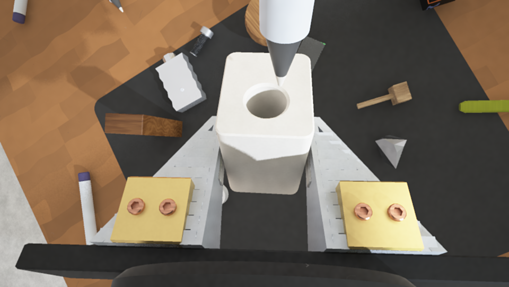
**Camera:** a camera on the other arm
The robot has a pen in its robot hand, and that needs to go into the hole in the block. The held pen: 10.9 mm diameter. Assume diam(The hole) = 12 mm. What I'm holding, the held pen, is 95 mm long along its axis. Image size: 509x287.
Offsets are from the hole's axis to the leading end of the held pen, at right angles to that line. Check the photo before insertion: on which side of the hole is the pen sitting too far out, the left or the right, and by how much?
The right, 3.6 mm
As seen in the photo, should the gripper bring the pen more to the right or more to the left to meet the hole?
It should bring it more to the left.
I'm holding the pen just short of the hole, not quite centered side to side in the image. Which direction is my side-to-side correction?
Leftward.
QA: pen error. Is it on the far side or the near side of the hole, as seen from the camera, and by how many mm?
Far side, 0.9 mm
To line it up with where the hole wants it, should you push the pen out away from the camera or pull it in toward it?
Pull in
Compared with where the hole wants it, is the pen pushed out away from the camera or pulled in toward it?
Pushed out
